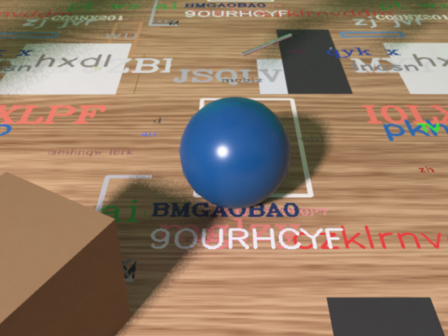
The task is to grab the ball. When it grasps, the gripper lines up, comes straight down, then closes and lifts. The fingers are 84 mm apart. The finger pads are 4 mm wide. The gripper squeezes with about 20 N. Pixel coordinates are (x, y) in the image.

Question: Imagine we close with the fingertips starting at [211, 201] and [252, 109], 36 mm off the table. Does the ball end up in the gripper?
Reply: Yes
